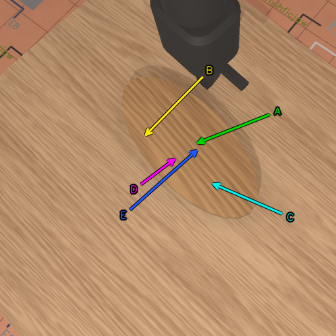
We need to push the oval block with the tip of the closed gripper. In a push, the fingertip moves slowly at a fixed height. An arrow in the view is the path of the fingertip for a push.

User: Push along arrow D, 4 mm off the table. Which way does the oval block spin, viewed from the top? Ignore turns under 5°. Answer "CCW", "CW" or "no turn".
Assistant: no turn
